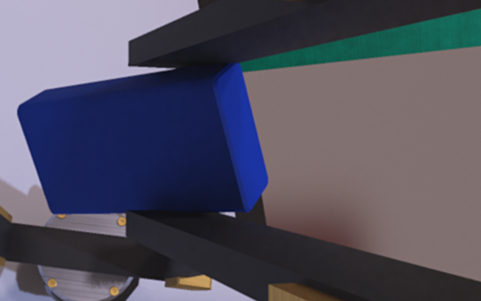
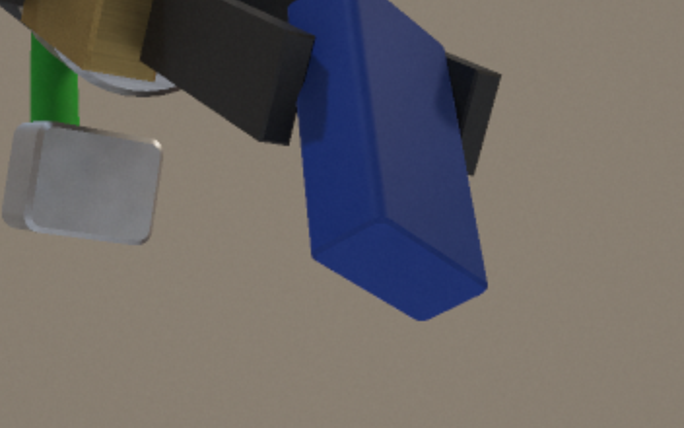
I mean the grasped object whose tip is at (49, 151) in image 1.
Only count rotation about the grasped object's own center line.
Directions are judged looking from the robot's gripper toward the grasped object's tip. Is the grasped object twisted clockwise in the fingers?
no
